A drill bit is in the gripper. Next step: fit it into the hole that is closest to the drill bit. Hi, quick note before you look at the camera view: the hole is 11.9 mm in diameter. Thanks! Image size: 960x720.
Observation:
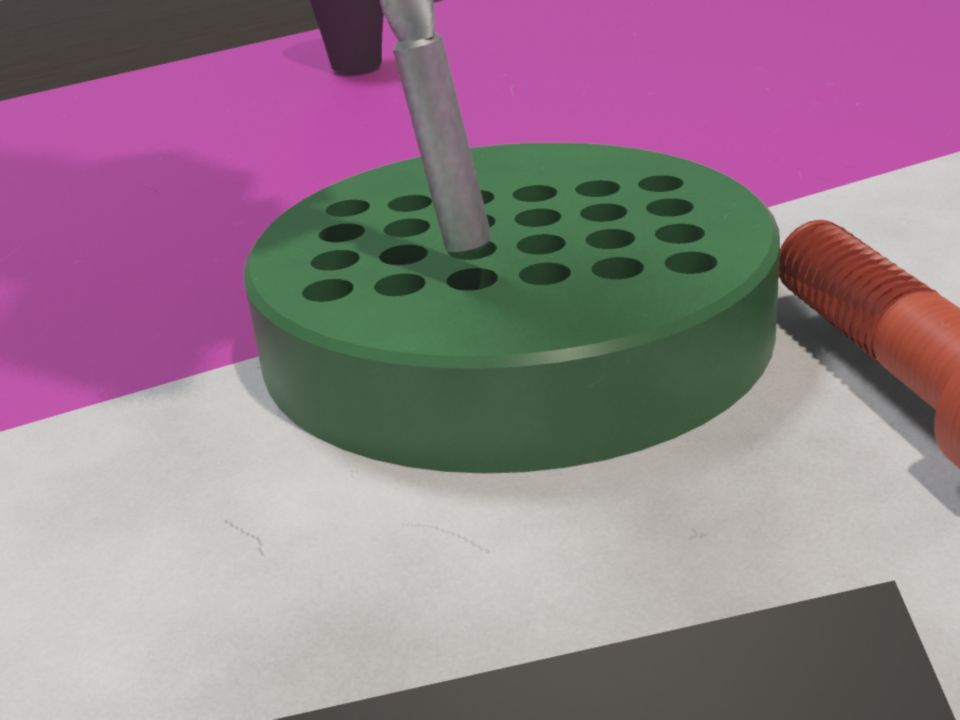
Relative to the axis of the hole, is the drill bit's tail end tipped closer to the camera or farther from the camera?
Farther

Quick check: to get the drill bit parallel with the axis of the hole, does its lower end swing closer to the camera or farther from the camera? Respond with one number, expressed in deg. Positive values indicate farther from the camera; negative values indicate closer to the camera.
6

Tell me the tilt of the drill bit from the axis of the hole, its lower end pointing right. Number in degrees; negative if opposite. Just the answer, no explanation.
9
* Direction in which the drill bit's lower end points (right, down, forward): [0.23, 0.89, 0.39]
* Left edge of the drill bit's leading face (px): (450, 251)
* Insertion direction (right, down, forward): [0.08, 0.87, 0.49]
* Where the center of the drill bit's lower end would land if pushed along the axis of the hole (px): (472, 279)
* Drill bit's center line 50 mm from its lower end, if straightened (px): (448, 21)
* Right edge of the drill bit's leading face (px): (488, 242)
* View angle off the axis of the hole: 65°
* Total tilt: 10°
